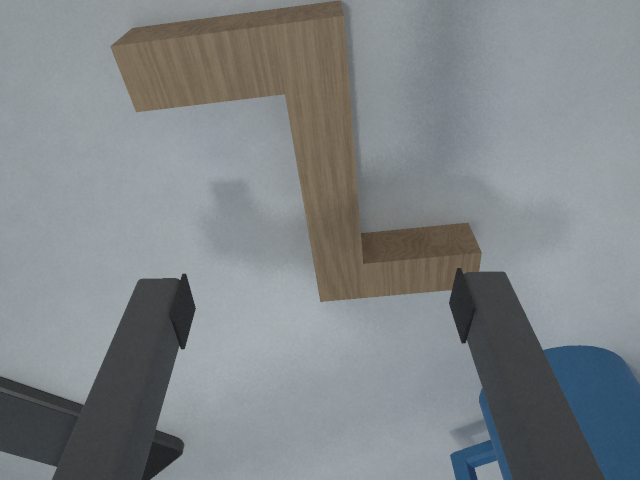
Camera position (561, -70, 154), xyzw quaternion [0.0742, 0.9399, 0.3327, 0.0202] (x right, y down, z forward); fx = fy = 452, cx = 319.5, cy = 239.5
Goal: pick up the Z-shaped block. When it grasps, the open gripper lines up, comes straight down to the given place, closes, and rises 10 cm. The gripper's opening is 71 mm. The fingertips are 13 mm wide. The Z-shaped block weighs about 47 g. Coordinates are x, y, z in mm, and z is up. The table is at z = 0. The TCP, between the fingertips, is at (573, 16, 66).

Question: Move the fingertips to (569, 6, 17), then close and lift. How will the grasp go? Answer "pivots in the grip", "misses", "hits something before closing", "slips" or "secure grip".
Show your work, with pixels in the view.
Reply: Open fingertips: (221, 164) and (429, 160)
Their height above the table: 17 mm
Way in: clear.
The fingers overlap it by 3 mm from their tips.
Width at the pads: 20 mm
Once gripped, the pads press on it head-on.
Weight: about 47 g
Center of mass: (328, 176), 10 mm horizontally from the middle of where it's gripped
The pads can hold that.
Answer: secure grip

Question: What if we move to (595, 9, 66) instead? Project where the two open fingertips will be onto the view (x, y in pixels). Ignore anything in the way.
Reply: (103, 281) and (370, 276)

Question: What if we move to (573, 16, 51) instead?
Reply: (203, 254) and (441, 249)

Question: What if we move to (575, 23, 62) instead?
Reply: (194, 298) and (439, 293)

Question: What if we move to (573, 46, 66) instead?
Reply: (222, 357) and (449, 352)

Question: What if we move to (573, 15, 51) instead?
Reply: (201, 251) and (440, 246)

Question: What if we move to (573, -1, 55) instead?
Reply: (179, 216) and (444, 210)

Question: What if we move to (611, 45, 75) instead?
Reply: (95, 393) and (328, 388)
